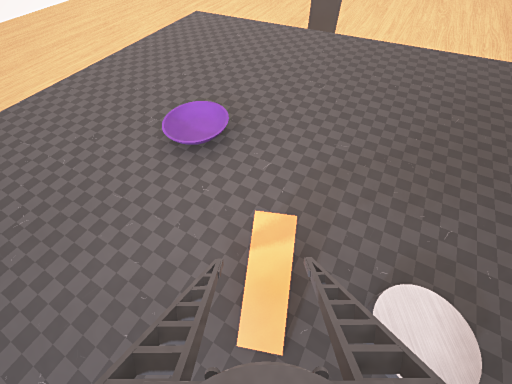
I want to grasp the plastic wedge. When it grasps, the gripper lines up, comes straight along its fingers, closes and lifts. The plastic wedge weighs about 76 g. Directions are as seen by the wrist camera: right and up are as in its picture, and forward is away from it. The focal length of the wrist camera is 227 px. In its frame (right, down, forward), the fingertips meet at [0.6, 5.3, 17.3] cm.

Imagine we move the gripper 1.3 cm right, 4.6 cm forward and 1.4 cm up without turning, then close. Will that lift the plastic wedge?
Yes
